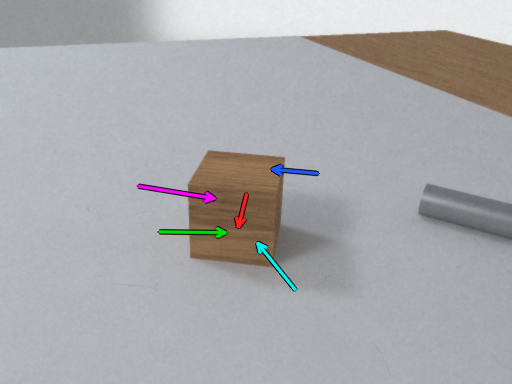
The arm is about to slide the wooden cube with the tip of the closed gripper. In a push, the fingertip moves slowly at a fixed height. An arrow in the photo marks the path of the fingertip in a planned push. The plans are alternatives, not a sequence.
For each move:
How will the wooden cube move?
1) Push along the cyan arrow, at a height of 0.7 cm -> It slides, and turns counterclockwise by about 15° (seen from above).
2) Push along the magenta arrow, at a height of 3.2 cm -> It slides along with almost no turn.
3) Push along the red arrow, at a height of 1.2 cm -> It slides along with almost no turn.
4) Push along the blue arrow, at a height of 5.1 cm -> It slides, and turns counterclockwise by about 10° (seen from above).
